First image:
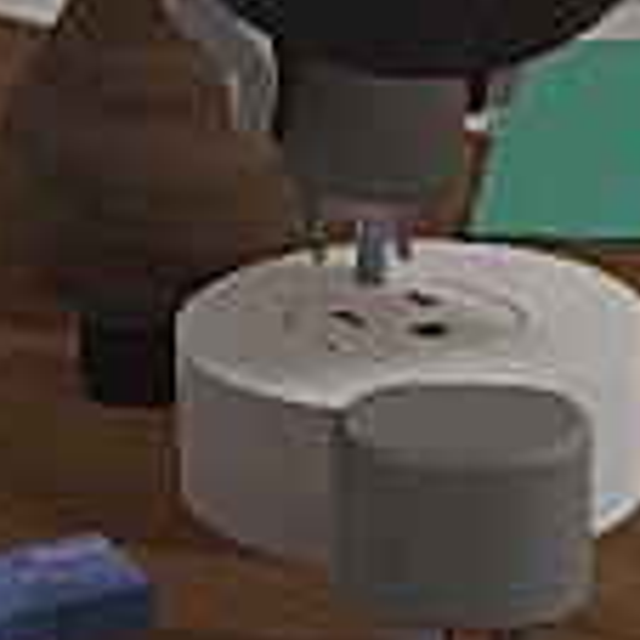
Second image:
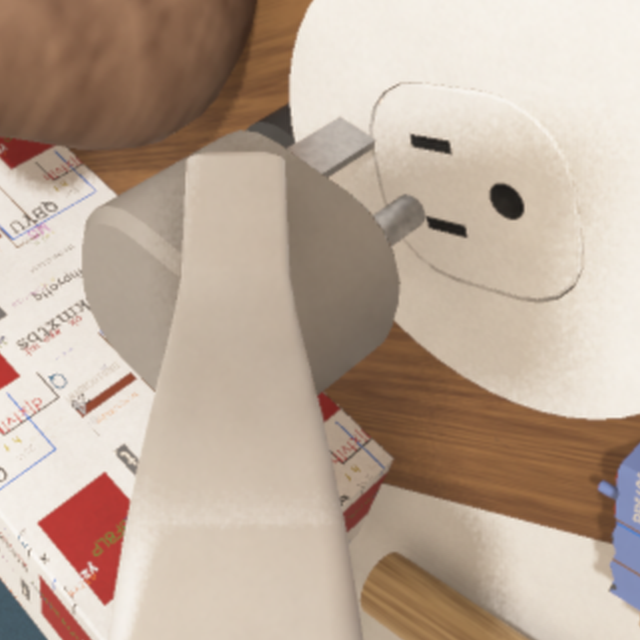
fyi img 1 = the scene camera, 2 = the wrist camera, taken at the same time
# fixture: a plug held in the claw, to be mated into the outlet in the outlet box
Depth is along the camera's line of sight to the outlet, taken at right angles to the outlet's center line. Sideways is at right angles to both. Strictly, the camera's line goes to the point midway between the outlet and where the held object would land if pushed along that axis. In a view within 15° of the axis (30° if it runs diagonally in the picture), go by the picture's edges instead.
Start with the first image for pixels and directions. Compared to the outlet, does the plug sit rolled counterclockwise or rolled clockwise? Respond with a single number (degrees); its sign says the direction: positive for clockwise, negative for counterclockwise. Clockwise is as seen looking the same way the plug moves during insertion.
25

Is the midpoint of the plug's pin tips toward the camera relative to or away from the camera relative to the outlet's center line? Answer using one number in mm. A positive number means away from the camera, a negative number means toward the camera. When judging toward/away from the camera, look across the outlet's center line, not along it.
10

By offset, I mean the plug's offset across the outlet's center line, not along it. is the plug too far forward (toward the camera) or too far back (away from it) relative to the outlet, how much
too far back, 10 mm

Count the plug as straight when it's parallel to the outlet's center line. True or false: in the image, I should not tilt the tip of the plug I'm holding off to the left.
True
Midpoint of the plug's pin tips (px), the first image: [364, 267]
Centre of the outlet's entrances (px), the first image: [406, 318]
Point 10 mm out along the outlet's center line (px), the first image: [405, 253]
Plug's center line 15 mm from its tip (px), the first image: [368, 170]
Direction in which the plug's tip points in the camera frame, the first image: [-0.06, 0.92, 0.38]
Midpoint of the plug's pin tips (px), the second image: [379, 185]
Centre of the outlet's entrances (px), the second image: [469, 193]
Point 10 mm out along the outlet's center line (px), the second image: [420, 229]
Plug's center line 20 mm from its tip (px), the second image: [279, 253]
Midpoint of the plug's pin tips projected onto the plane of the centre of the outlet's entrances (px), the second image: [399, 171]
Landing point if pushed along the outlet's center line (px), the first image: [364, 294]
